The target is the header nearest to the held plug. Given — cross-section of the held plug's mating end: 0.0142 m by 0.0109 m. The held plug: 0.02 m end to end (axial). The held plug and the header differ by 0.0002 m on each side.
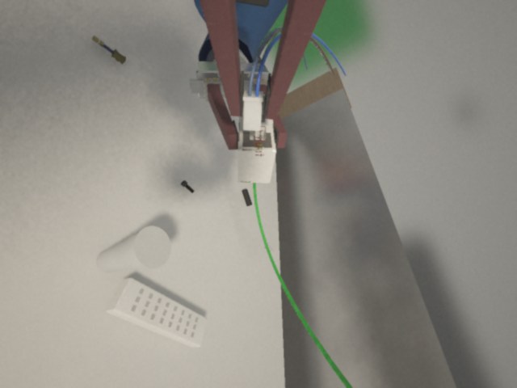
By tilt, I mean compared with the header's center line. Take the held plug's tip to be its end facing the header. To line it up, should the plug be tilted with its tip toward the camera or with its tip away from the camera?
Tilt it 17.9° with its tip away from the camera.
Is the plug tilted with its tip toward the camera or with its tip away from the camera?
It's tilted 17.9° with its tip toward the camera.
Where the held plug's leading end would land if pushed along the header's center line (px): (251, 134)
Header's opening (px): (258, 132)
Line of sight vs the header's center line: 50.0 degrees
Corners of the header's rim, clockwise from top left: (249, 125), (265, 126), (267, 140), (249, 139)
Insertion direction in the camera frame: [-0.08, 0.57, 0.82]
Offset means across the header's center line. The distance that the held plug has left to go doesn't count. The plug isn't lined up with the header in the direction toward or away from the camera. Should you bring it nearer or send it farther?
Farther
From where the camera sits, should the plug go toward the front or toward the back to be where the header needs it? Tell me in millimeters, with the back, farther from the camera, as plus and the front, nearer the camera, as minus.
+2 mm
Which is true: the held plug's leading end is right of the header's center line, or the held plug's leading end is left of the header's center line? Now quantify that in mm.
Left, 4 mm
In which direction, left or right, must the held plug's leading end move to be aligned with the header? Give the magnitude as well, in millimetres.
Right, 4 mm
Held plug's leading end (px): (252, 126)
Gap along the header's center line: 6 mm
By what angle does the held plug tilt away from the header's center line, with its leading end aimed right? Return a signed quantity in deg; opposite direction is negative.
1.9
